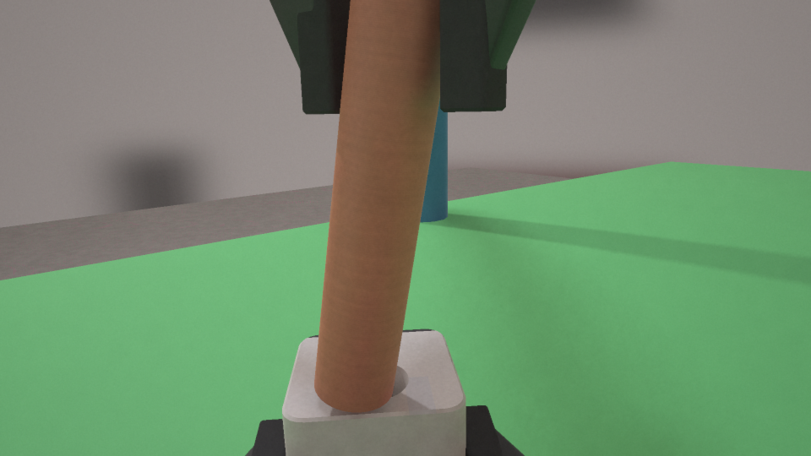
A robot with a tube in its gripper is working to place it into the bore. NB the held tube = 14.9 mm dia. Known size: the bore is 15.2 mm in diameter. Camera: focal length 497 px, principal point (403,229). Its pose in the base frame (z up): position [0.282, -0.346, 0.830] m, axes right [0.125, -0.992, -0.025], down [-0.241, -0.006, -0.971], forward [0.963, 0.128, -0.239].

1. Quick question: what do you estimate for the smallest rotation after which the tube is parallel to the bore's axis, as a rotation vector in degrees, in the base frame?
[-10, 5, 0]
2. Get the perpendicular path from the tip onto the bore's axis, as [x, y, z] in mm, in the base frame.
[6.3, -2.0, 0.0]
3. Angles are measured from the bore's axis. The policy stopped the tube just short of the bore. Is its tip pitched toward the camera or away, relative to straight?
Its tip is pitched away from the camera.
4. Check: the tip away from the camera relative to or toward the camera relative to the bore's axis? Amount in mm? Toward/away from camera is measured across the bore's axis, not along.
toward, 5.7 mm
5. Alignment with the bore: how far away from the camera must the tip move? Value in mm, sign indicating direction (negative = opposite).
5.7
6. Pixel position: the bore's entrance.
(371,379)
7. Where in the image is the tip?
(354,385)
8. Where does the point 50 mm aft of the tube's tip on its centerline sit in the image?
(388,117)
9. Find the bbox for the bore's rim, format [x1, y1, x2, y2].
[333, 361, 408, 401]
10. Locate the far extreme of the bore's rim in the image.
(369,361)
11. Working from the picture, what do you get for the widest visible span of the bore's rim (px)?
76 px
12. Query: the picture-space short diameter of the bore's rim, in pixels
40 px
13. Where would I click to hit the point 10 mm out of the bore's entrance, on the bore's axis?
(369,334)
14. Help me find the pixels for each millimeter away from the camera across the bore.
2.6
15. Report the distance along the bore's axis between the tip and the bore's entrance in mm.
2.6 mm
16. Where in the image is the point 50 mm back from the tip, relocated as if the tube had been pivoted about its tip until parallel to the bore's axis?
(339,112)
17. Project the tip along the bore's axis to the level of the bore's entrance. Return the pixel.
(354,397)
